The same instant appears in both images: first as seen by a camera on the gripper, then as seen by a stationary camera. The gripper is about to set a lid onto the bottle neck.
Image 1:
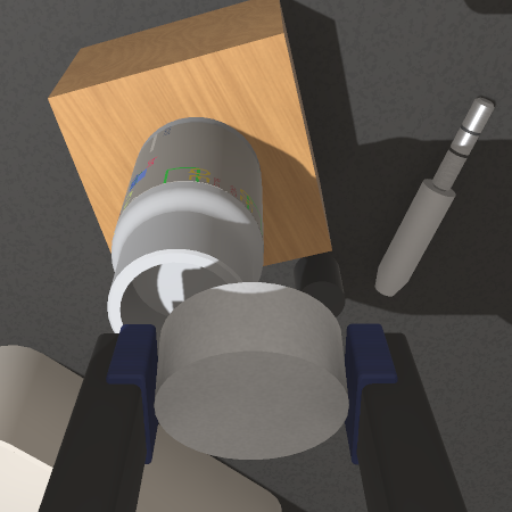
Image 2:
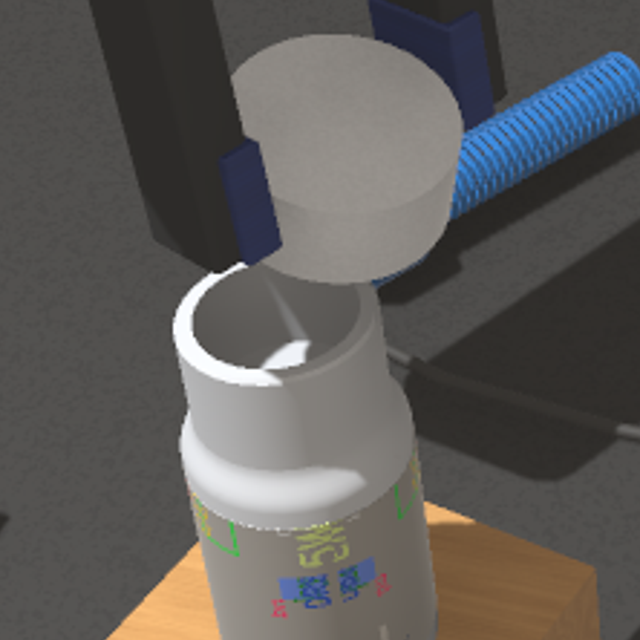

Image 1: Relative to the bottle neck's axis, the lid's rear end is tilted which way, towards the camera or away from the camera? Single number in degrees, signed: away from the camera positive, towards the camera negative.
+16
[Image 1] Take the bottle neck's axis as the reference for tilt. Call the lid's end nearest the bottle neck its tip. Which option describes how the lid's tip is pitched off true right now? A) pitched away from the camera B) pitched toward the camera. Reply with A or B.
B
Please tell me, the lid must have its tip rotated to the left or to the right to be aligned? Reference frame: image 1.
To the right.
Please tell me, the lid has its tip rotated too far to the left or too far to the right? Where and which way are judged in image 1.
Too far to the left.
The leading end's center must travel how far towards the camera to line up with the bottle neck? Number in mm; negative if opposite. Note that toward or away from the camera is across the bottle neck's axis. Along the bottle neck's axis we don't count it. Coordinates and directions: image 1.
-2.9
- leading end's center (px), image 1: [250, 342]
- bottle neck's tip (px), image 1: [179, 314]
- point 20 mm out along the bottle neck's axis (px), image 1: [171, 377]
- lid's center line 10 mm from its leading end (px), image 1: [251, 387]
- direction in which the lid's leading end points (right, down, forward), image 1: [0.01, -0.77, 0.63]
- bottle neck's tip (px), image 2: [276, 312]
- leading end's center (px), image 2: [333, 193]
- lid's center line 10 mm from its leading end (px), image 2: [338, 144]
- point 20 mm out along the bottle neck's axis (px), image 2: [256, 199]
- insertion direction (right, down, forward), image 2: [0.05, 0.78, 0.62]
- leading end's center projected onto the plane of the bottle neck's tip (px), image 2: [343, 259]
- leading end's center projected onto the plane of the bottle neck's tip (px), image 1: [250, 307]
